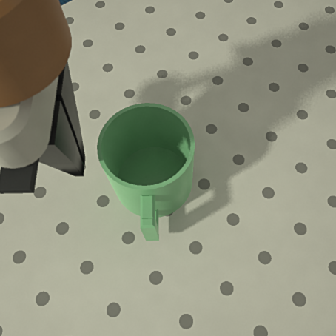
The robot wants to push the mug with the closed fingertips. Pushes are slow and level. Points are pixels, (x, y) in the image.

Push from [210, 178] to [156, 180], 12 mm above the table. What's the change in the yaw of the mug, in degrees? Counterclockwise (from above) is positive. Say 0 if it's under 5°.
0
